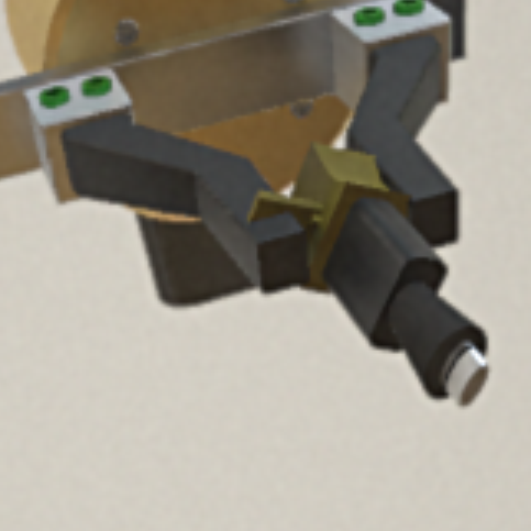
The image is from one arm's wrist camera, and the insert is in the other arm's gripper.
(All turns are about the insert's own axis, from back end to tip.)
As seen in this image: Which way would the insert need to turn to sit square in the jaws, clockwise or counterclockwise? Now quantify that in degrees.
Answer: 27.3° counterclockwise
